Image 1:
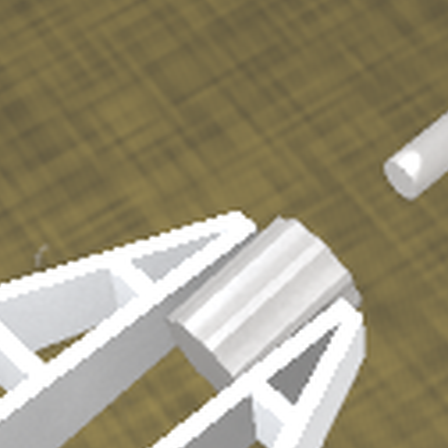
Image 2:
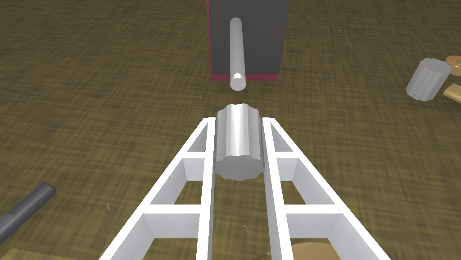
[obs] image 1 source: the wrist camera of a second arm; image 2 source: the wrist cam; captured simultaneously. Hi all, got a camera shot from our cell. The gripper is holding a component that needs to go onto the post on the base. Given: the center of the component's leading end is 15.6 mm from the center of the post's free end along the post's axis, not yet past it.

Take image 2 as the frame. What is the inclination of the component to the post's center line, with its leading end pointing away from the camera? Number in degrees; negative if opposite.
-7
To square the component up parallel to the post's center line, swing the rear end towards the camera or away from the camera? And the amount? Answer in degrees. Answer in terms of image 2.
towards, 7°
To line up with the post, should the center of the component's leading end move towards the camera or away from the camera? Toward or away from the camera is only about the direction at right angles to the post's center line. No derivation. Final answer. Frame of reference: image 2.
towards
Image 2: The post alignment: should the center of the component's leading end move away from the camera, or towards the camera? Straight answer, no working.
towards
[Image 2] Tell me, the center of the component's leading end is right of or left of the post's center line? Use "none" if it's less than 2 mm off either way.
none
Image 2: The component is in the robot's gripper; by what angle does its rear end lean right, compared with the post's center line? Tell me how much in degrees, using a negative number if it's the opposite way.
-1
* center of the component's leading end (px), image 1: (320, 262)
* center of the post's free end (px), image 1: (400, 179)
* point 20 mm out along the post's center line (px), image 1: (296, 265)
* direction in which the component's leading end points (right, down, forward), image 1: [0.71, -0.67, 0.20]
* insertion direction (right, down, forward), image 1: [0.71, -0.62, 0.32]
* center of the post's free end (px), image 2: (238, 84)
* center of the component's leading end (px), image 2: (238, 118)
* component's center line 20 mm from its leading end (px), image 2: (239, 165)
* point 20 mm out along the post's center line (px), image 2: (239, 118)
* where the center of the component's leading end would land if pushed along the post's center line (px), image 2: (237, 92)
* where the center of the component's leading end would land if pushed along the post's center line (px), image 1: (399, 196)
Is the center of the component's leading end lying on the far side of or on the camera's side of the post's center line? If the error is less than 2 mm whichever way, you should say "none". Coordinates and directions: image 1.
far side
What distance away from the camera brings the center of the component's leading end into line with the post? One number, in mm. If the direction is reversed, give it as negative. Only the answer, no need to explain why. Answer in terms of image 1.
-3.5
